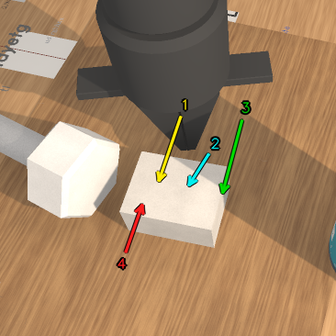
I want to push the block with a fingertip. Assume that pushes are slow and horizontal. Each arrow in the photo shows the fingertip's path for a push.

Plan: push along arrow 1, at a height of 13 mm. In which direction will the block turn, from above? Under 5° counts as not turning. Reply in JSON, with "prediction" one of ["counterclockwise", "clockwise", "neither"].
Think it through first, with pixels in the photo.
The push goes from (180, 116) to (159, 180).
In the photo, it goes mostly down.
The center of mass is at (177, 199).
The push's line passes left of the center of mass.
Pushing down, left of the center of mass, turns it counterclockwise.
Answer: {"prediction": "counterclockwise"}
